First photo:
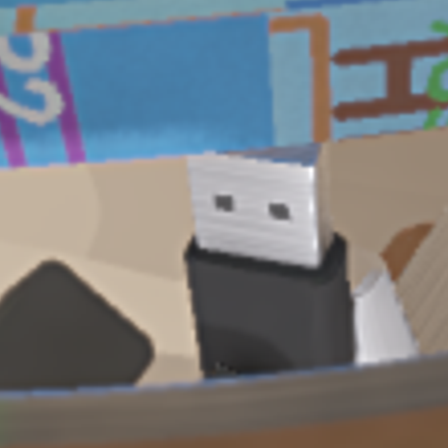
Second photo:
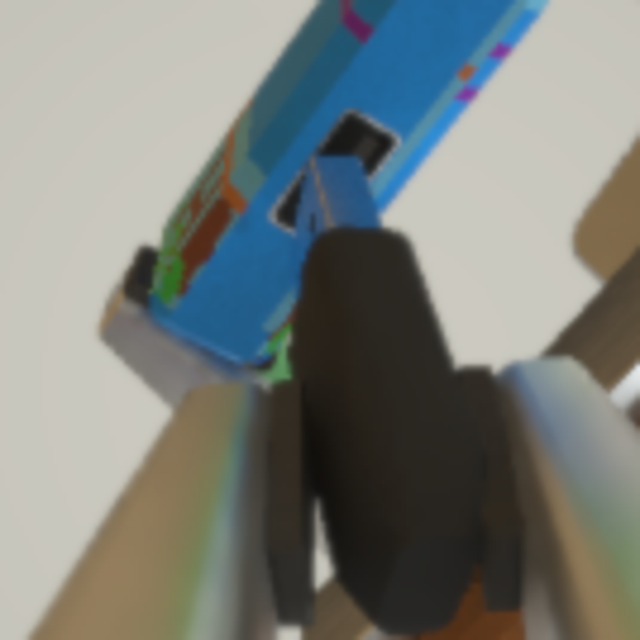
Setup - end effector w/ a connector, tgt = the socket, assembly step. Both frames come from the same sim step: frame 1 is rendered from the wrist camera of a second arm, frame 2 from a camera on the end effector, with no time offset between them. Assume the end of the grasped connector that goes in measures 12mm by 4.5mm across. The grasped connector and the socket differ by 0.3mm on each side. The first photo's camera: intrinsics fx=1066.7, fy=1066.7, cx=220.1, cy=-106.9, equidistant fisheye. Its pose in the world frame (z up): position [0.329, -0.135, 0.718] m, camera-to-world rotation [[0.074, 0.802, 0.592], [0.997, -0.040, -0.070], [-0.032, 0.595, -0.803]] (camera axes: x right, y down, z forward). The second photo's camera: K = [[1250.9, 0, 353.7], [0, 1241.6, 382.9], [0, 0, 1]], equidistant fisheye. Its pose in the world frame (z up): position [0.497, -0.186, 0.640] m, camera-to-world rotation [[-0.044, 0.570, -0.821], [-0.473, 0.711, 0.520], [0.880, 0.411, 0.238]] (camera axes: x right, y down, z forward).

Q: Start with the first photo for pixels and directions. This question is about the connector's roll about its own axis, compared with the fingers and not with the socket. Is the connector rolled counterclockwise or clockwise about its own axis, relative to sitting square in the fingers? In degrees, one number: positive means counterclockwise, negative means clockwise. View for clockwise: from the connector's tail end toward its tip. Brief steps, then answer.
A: Across its tip, its midline runs from (192, 132) to (320, 150)
Square in the fingers, that would run from (201, 123) to (313, 160)
So it's rolled about 15° clockwise
Answer: -15
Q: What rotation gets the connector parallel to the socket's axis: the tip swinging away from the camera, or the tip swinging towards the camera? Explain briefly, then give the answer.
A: Tip at (255, 141)
20 mm back along its center line: (270, 305)
If it were straight, that would be at (265, 279)
The difference has a component of 28.8 px towards the camera
At about 7.86 px/mm, that's 28.8 / 7.86 = 3.7 mm
Its tail end leans asin(3.7 / 20) = 11° that way, so its tip points away from the camera
Answer: towards
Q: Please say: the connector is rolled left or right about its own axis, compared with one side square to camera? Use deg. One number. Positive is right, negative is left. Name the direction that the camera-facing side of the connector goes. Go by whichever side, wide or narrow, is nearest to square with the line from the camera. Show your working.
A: Across its tip, its midline runs from (192, 132) to (320, 150)
Square to the camera, that would run from (187, 147) to (323, 135)
So it's rolled about 22° left
Answer: -22
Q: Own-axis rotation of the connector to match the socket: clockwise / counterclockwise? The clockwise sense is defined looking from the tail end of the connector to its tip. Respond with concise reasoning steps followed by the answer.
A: Across its tip, its midline runs from (192, 132) to (320, 150)
Matched to the socket, that would run from (187, 148) to (323, 134)
So it's rolled about 24° counterclockwise
Answer: clockwise
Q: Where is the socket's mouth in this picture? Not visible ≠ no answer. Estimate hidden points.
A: (232, 115)
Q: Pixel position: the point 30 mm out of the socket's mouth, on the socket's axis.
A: (250, 318)
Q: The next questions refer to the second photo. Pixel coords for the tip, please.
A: (323, 212)
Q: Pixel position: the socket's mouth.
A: (333, 179)
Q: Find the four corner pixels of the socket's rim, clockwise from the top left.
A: (349, 110), (398, 139), (318, 243), (270, 217)
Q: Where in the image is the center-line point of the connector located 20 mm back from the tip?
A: (365, 367)
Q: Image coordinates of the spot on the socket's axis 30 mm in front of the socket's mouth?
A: (341, 383)
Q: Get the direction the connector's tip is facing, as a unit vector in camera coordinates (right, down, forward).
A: [-0.18, -0.68, 0.71]
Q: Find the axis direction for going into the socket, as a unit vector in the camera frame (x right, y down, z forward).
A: [-0.03, -0.60, 0.80]
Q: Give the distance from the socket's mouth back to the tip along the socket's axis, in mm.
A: 3.4
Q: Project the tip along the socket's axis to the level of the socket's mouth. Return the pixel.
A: (322, 194)
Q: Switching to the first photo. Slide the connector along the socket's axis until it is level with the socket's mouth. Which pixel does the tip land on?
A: (253, 114)
